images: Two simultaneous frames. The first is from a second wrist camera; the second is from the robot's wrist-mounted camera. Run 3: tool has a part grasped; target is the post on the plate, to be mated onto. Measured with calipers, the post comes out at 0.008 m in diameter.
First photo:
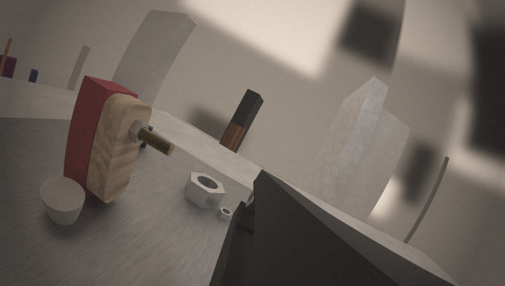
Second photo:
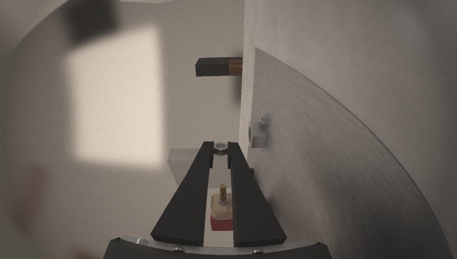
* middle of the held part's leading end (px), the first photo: (251, 196)
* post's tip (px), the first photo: (171, 150)
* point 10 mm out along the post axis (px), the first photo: (185, 158)
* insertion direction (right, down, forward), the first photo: [-0.88, -0.46, -0.11]
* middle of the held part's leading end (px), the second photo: (220, 152)
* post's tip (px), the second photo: (222, 185)
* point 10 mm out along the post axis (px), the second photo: (222, 179)
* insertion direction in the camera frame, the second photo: [0.00, 0.92, 0.40]
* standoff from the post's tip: 52.2 mm
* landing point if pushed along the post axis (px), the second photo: (221, 191)
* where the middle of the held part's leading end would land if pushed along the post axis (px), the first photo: (165, 152)
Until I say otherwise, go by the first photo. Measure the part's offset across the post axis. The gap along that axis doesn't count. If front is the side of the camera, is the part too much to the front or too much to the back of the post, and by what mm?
Too much to the front, 8.8 mm.
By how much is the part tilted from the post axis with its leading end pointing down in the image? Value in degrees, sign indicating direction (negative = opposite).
-4
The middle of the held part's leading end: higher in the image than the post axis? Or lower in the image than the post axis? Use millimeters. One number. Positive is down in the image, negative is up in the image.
2.4
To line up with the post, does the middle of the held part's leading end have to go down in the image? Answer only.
no
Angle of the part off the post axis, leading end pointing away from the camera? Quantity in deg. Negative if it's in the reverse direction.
2
